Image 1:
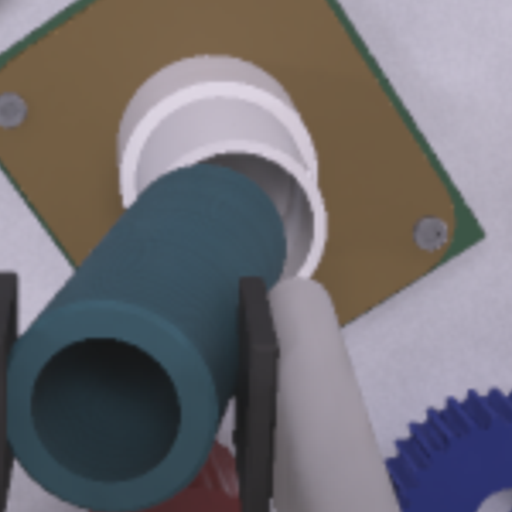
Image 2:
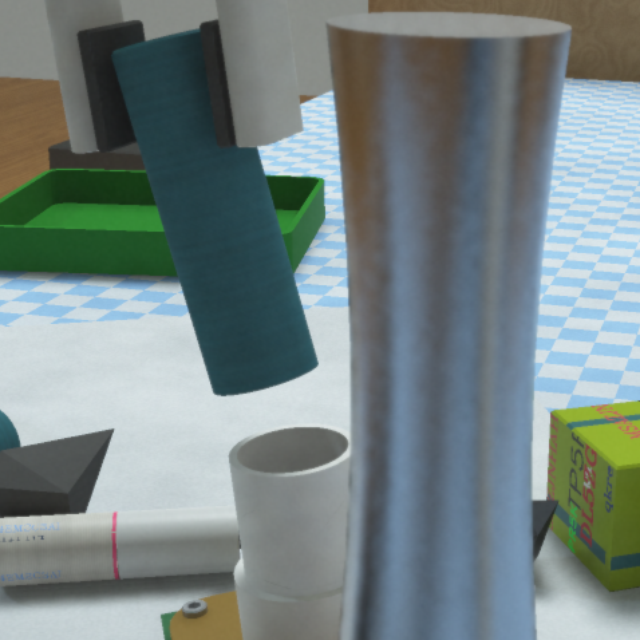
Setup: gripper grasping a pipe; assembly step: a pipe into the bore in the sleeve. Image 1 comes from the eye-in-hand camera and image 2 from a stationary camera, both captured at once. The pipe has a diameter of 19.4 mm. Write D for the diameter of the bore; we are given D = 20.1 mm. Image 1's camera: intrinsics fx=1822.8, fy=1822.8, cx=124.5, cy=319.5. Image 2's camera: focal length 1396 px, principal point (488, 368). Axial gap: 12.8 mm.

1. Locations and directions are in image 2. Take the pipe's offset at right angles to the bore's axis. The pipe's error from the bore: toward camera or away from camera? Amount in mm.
Away from camera, 4.0 mm.
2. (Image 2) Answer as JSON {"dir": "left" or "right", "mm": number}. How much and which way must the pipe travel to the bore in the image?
{"dir": "right", "mm": 3.2}
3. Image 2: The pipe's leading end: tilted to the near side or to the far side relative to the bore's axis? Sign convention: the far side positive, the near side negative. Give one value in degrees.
-9
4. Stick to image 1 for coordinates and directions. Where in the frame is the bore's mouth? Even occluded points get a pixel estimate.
(234, 230)
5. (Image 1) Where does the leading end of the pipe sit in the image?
(204, 245)
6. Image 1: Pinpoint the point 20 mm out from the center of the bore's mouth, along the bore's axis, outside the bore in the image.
(249, 282)
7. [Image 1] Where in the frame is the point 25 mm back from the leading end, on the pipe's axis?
(170, 301)
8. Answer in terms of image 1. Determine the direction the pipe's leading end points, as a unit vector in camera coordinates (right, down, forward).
[0.18, -0.27, 0.95]
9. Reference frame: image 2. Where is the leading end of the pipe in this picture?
(266, 377)
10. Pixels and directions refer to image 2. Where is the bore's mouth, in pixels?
(292, 449)
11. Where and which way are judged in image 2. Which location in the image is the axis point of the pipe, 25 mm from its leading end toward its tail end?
(226, 243)
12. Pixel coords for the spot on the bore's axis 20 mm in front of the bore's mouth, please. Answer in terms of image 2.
(280, 345)
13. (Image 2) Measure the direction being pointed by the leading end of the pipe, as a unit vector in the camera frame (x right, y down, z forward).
[0.24, 0.94, 0.23]
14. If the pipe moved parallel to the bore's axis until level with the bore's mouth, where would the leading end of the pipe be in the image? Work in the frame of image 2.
(274, 442)
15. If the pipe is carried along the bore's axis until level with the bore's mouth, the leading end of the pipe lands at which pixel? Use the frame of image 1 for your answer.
(197, 214)
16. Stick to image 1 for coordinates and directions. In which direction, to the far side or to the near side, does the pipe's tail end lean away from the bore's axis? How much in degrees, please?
7° to the near side
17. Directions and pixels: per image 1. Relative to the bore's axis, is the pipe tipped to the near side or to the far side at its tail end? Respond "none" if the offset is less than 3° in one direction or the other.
Near side
